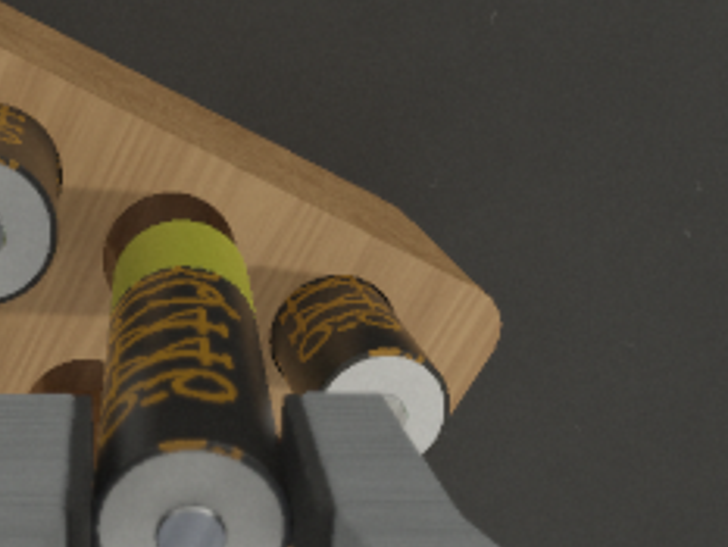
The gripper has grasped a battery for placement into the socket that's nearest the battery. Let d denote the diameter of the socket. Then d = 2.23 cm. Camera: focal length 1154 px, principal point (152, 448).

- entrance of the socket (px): (169, 259)
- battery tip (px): (180, 285)
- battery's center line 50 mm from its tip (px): (187, 438)
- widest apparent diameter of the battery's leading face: 135 px
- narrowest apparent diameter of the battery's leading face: 126 px
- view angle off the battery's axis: 21 deg
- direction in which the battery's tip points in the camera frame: [0.01, -0.48, 0.87]
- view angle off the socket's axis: 18 deg
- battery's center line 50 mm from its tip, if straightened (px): (221, 420)
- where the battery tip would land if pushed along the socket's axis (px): (173, 260)
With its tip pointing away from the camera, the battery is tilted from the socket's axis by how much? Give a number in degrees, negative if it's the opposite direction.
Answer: -1
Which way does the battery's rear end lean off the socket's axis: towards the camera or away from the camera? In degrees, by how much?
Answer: away, 1 deg
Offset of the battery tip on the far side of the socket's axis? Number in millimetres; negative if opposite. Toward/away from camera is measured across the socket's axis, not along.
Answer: +0.5
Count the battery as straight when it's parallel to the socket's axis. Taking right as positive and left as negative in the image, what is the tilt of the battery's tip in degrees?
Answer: 5°
